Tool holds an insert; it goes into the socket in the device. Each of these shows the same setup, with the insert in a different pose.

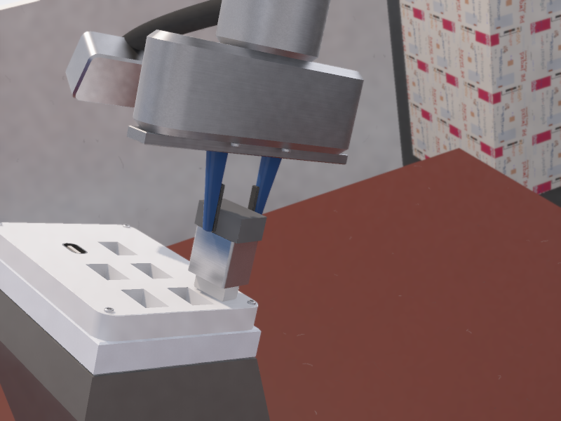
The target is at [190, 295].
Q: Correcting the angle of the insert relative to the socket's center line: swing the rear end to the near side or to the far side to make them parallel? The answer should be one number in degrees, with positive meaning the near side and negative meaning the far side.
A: -2.4
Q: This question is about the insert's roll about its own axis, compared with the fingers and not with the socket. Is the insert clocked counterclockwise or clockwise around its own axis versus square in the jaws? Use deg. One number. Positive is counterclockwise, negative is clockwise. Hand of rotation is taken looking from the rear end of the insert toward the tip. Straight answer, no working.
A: +11.1
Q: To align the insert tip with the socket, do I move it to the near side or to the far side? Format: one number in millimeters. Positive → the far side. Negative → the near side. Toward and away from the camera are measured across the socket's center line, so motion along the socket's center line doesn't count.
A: -11
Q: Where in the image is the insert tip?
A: [214, 293]
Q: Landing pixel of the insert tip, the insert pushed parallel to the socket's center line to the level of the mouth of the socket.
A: [214, 294]

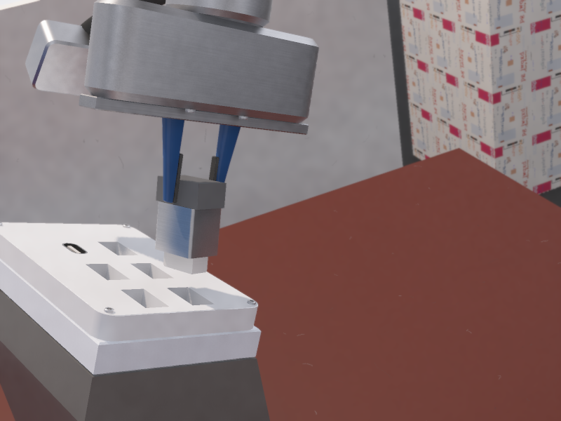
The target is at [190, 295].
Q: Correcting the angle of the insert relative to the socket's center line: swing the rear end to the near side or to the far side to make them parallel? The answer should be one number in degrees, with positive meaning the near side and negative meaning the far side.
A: +4.0
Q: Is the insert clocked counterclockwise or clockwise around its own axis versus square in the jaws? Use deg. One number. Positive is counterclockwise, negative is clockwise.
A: +8.9
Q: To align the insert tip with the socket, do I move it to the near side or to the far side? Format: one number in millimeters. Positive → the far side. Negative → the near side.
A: -7
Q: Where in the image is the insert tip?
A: [184, 269]
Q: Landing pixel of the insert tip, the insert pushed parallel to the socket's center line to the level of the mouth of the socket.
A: [180, 290]
